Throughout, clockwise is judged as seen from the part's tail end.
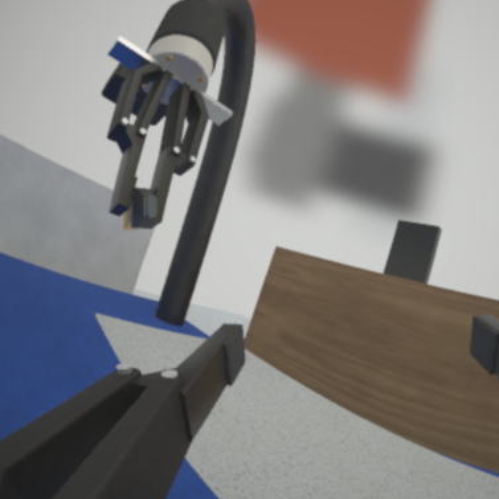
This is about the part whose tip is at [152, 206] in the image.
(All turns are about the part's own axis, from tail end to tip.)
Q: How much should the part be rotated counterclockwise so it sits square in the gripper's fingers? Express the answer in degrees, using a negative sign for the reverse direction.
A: 18.5

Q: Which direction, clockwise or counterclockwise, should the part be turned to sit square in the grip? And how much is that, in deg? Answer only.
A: counterclockwise, 18.5°
